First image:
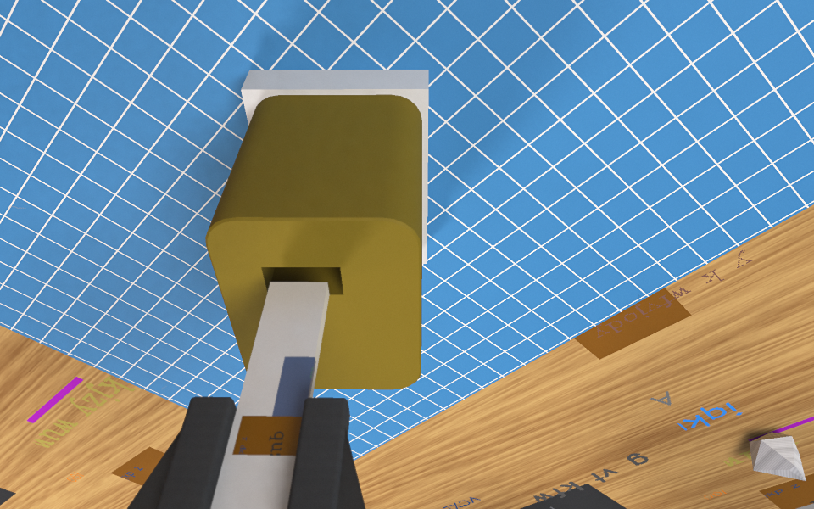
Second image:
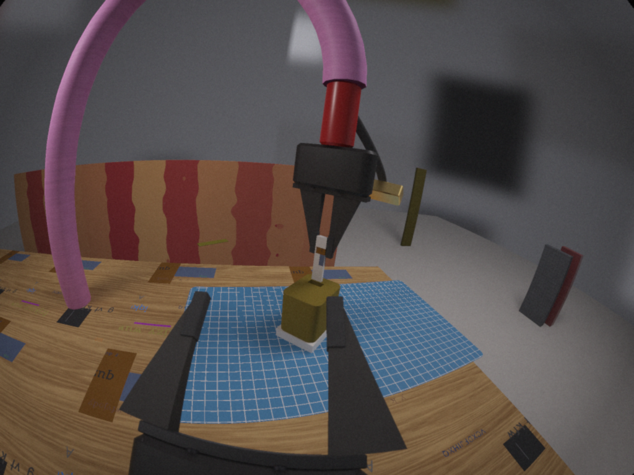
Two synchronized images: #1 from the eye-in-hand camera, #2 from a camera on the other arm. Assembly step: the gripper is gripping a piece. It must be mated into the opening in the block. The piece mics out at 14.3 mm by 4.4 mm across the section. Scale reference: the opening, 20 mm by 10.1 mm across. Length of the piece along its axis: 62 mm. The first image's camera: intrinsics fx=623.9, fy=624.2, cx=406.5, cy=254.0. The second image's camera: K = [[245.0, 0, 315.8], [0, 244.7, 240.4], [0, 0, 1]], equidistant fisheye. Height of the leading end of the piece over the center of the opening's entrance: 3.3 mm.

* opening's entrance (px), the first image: (303,281)
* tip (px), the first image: (300,285)
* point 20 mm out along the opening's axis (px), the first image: (290,342)
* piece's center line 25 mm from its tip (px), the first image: (283,366)
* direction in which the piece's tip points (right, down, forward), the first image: [0.03, -0.68, 0.73]
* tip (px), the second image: (316,280)
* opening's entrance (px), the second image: (315,283)
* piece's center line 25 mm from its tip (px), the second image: (319,263)
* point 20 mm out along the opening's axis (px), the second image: (317,269)
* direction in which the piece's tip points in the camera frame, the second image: [-0.12, 0.94, 0.33]
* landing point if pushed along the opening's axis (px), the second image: (316,282)
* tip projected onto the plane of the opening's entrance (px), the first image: (302,276)
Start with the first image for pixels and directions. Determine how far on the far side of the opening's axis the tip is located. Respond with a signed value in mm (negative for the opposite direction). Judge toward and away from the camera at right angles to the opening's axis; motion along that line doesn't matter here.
-2
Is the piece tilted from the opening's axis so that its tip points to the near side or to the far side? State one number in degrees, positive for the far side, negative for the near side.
0
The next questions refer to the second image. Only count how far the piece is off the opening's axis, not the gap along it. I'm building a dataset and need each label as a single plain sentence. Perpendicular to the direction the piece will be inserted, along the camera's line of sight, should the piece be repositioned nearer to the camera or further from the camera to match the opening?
It should be repositioned nearer to the camera.
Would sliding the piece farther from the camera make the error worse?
Yes
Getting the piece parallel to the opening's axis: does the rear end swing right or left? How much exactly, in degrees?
0°
